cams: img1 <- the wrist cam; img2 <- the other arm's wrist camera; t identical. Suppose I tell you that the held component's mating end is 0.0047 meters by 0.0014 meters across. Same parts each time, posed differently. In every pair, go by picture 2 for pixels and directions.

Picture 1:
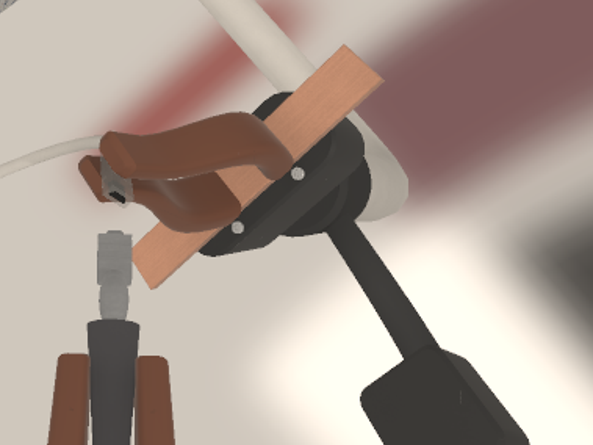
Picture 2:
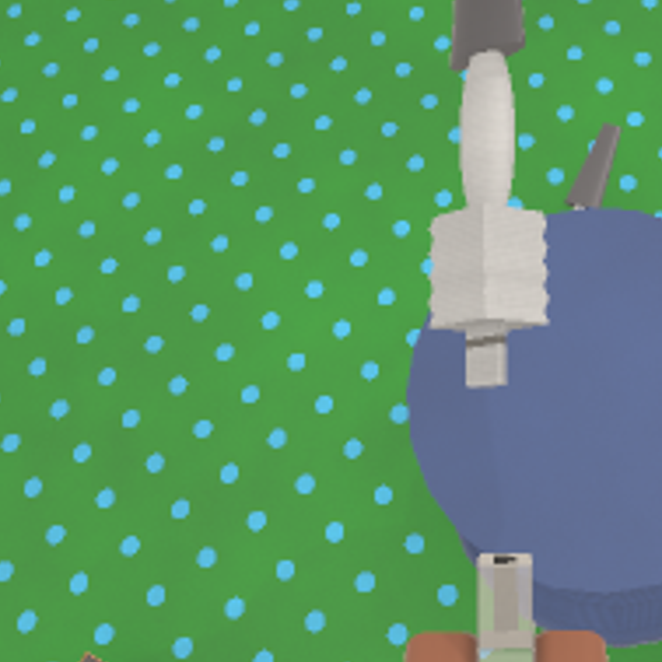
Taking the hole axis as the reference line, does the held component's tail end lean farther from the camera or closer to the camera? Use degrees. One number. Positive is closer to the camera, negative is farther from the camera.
-5
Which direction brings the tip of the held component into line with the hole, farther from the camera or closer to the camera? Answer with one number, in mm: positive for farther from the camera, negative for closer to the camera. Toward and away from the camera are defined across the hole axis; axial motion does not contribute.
-1.1
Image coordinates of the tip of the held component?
(488, 385)
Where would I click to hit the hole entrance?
(505, 559)

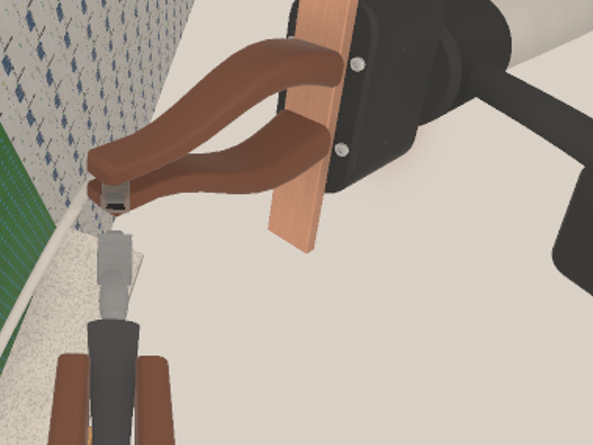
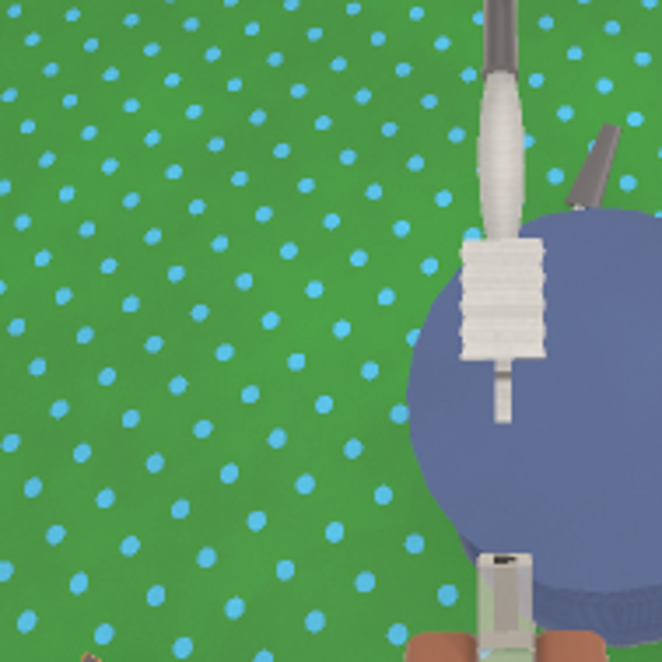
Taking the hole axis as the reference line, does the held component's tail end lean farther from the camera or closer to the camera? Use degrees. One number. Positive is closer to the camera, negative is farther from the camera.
0
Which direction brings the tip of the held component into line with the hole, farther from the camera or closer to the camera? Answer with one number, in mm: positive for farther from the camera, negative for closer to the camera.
0.0
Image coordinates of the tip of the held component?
(503, 420)
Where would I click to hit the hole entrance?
(505, 559)

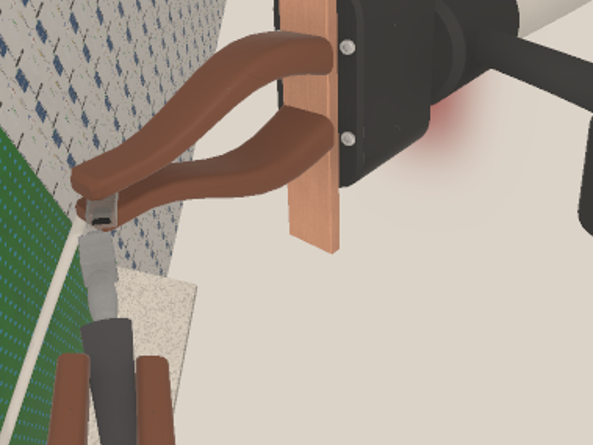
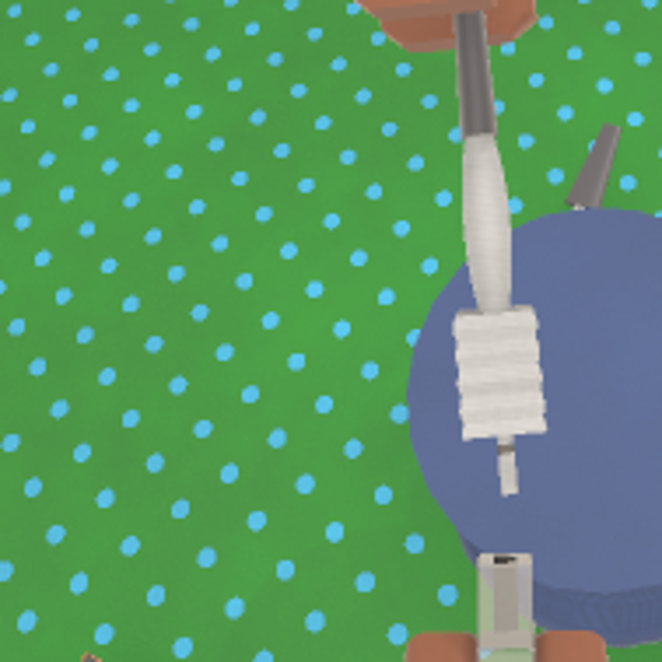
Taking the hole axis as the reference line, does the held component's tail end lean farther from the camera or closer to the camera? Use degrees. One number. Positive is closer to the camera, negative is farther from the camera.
+7
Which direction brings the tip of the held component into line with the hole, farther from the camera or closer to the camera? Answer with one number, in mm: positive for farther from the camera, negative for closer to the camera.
-1.3
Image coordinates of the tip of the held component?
(509, 489)
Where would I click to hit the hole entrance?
(505, 559)
